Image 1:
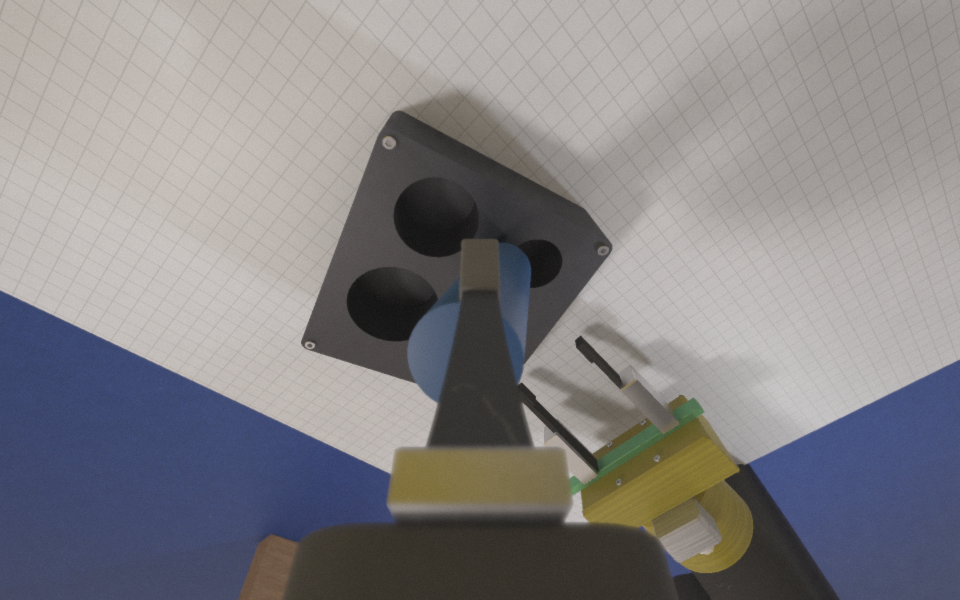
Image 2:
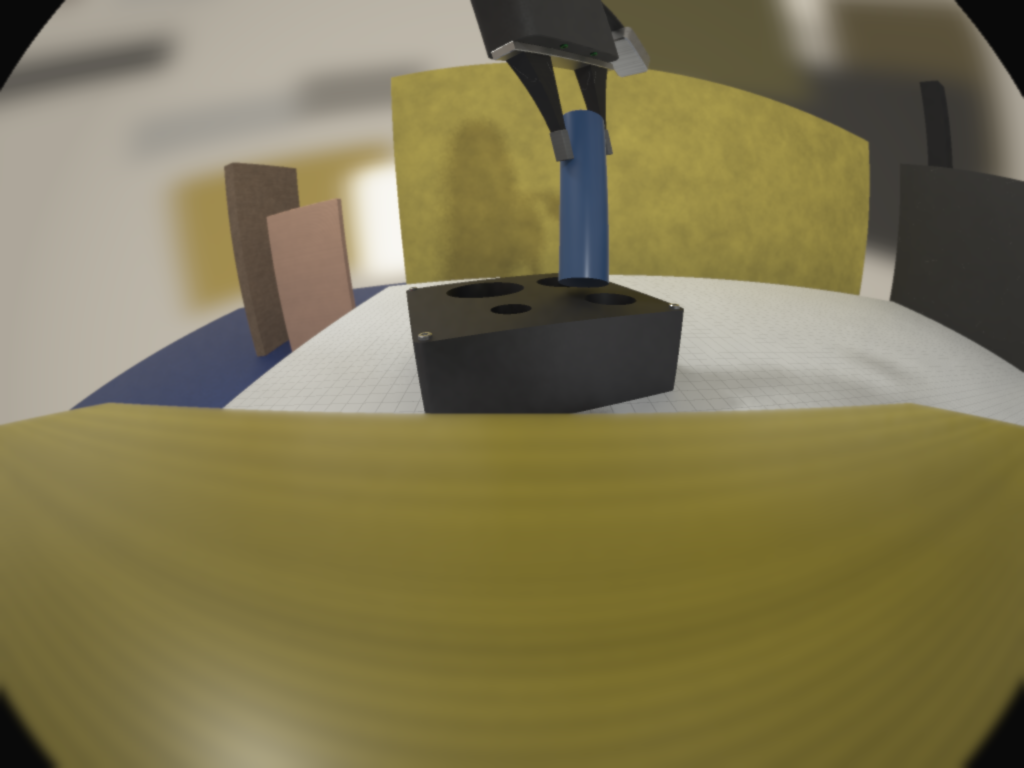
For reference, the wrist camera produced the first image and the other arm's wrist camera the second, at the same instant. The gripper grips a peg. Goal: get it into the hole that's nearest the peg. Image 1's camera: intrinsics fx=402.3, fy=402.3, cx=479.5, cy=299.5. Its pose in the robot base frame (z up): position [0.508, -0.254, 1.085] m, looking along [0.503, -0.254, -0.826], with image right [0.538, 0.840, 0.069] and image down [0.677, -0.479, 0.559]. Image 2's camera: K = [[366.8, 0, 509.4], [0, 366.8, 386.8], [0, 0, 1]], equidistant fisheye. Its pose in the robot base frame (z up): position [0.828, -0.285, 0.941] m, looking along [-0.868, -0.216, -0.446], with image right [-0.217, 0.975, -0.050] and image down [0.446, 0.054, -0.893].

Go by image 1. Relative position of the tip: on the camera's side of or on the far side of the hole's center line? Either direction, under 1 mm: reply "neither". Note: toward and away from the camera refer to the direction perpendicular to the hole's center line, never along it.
Camera's side

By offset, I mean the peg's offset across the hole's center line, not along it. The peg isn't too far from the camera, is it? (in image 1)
No, it isn't.

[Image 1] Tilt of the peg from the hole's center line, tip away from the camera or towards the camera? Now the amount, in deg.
Away, 21°

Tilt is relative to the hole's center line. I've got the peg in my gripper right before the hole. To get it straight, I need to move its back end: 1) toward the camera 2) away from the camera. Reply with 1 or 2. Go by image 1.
2

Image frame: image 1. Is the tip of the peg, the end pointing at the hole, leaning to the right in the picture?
Yes

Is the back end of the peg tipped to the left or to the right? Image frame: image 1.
left
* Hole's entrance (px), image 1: [534, 264]
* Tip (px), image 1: [502, 271]
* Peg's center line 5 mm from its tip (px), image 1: [501, 273]
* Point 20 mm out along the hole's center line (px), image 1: [542, 283]
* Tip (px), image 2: [583, 282]
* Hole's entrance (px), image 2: [609, 298]
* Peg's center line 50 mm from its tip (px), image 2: [584, 205]
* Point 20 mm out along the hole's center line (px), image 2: [610, 263]
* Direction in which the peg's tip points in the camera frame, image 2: [-0.04, 1.00, 0.09]
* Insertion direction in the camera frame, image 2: [0.05, 0.89, 0.45]
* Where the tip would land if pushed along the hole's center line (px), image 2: [583, 293]
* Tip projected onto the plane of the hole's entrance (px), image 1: [500, 264]
